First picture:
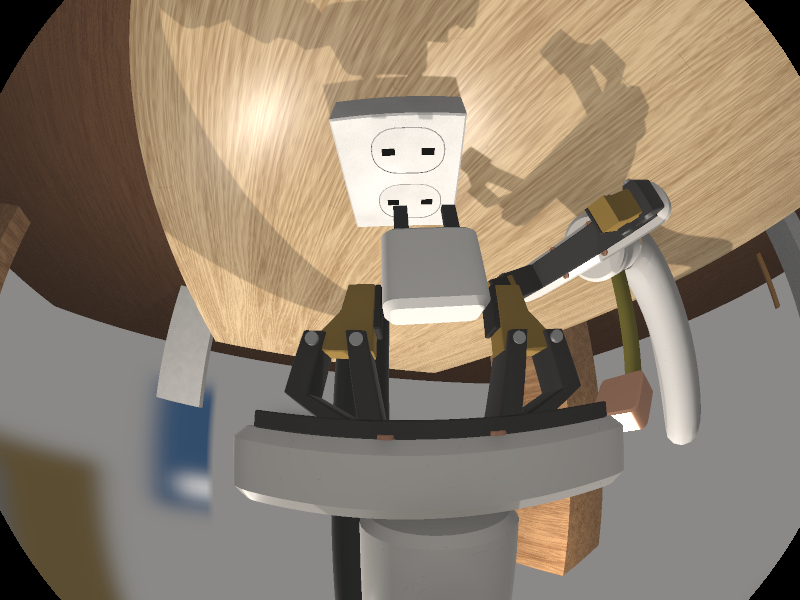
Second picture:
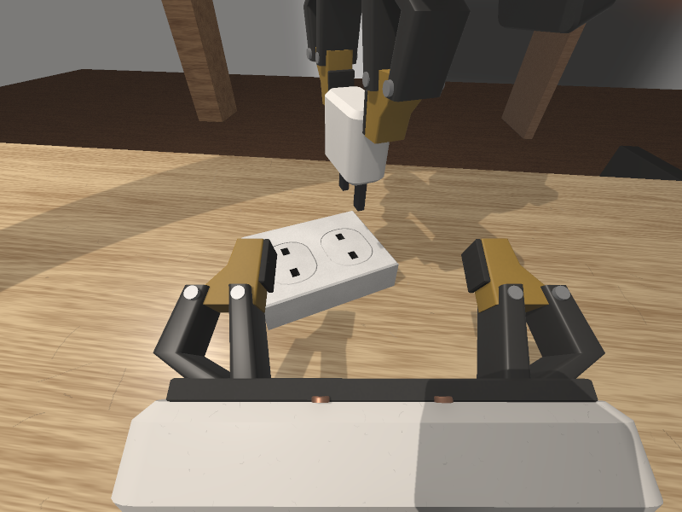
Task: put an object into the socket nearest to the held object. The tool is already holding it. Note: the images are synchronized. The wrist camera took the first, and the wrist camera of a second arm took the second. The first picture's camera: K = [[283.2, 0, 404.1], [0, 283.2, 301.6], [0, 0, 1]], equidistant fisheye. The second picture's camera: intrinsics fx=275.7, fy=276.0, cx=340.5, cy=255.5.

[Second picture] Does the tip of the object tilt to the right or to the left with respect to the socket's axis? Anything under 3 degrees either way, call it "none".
none
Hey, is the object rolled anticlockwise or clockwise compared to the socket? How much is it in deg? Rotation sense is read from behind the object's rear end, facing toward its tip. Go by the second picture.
2.2 degrees clockwise
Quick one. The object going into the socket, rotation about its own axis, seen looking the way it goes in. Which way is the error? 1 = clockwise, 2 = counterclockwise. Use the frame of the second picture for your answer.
1
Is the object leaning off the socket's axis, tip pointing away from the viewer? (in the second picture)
Yes
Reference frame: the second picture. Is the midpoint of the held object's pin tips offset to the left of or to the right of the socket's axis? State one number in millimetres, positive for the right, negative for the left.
1.9
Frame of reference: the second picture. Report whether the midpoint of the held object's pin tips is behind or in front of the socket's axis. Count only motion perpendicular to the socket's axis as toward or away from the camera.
In front
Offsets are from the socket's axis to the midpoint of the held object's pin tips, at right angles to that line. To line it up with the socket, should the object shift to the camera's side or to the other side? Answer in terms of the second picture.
the other side
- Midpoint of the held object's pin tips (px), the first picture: x=424, y=206
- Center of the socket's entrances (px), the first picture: x=408, y=151
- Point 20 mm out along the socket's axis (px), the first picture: x=408, y=173
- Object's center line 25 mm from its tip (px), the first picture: x=429, y=251
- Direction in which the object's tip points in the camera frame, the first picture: [-0.05, -0.91, 0.41]
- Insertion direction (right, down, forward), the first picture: [0.00, -0.91, 0.41]
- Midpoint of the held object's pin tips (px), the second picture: x=350, y=197
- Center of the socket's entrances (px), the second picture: x=346, y=245
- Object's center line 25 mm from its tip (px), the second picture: x=353, y=157
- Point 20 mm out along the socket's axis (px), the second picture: x=346, y=222
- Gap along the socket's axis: 42.7 mm
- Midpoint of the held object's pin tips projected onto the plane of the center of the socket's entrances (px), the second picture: x=348, y=252
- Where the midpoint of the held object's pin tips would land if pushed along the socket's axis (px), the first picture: x=420, y=153
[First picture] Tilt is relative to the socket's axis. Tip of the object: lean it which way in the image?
Right
